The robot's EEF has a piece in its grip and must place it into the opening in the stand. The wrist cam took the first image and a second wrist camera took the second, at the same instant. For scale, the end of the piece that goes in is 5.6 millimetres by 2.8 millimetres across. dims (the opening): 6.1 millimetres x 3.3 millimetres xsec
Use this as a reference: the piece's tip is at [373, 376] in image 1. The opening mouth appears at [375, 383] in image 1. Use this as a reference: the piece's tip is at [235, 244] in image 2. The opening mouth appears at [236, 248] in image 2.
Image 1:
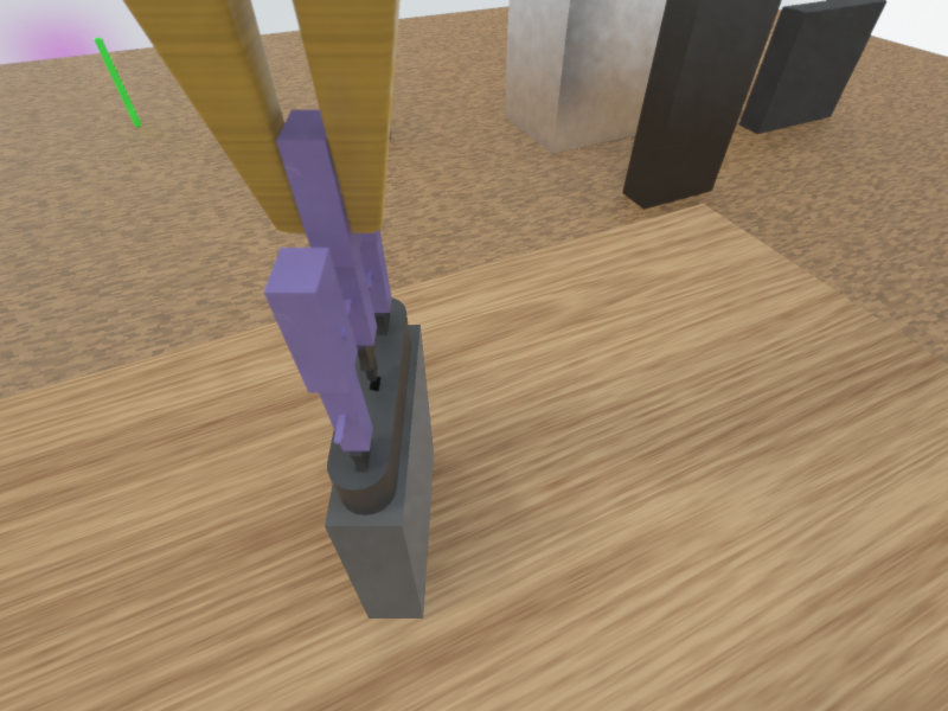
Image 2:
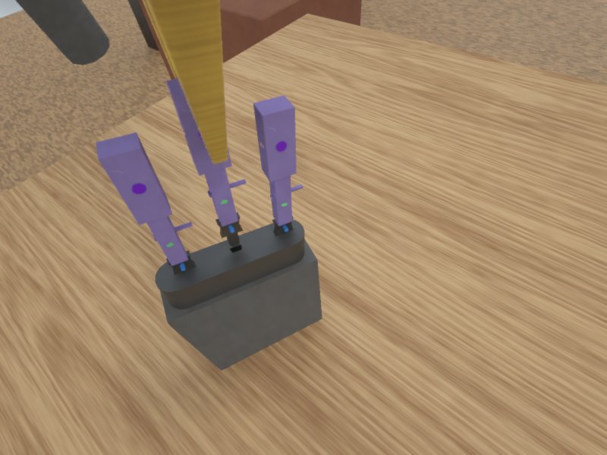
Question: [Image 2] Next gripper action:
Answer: It's lined up and straight, so push it straight in.
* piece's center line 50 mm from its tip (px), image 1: [340, 250]
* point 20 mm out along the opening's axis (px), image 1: [364, 343]
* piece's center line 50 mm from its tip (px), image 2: [212, 164]
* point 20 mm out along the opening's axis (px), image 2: [229, 223]
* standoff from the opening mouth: 4 mm
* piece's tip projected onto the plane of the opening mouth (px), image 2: [236, 248]
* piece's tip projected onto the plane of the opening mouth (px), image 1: [375, 383]
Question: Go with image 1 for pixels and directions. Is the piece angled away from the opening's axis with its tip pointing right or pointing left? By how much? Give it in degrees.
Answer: 0.0°
